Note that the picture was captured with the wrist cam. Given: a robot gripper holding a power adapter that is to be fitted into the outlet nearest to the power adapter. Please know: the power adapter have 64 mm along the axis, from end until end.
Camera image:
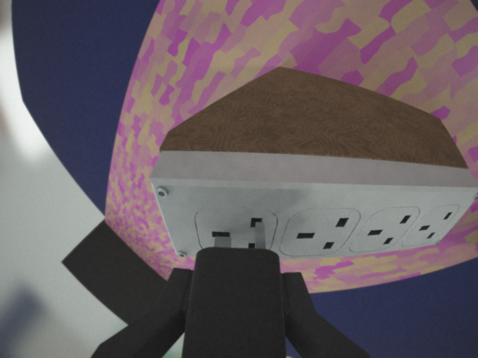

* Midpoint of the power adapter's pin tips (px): [238, 238]
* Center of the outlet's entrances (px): [235, 235]
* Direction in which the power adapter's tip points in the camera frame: [0.03, -0.63, 0.77]
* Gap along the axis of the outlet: 2 mm
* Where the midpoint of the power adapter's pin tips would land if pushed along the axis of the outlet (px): [238, 235]
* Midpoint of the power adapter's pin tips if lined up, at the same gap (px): [235, 238]
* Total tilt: 3°
